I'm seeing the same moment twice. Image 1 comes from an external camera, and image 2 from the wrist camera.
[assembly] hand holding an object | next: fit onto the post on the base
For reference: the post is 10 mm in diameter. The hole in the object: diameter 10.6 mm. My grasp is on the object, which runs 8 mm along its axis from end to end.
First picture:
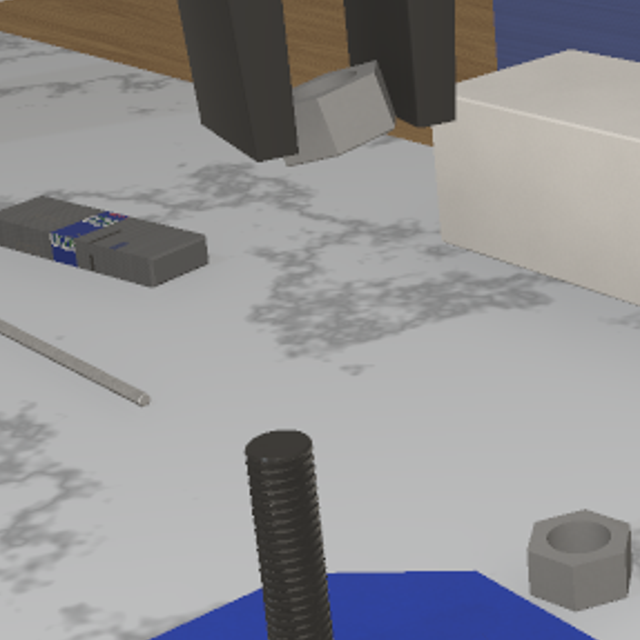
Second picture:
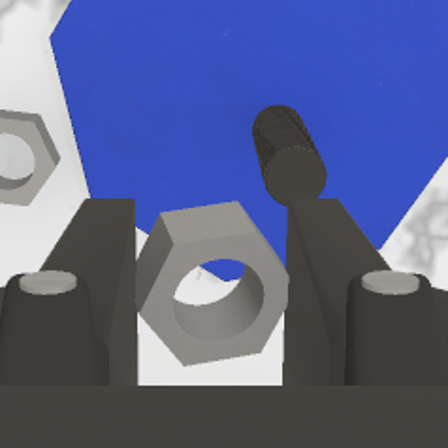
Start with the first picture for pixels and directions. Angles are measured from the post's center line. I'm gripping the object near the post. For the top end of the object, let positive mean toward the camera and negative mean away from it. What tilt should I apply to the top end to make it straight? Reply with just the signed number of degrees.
6
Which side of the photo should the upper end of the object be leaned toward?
The right.
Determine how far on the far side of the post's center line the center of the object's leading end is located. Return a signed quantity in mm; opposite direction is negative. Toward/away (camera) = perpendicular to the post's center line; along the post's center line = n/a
+5.7
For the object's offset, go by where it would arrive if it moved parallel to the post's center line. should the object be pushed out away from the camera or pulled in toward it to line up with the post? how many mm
pulled in toward the camera, 5.7 mm
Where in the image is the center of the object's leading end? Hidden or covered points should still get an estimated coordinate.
(343, 141)
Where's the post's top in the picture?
(278, 443)
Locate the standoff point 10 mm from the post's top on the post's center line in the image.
(270, 380)
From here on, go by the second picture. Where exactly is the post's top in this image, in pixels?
(295, 178)
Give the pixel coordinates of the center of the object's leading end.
(202, 266)
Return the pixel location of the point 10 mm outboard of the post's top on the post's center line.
(301, 193)
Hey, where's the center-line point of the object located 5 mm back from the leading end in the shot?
(211, 286)
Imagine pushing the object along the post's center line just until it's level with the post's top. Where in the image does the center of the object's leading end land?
(200, 182)
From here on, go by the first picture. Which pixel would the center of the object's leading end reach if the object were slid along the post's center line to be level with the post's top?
(370, 415)
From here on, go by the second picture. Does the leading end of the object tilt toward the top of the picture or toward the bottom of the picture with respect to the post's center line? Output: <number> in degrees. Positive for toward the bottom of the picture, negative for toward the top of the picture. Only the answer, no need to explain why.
-10
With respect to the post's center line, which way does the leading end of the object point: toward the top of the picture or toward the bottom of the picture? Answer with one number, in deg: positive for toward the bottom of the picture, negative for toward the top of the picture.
-10
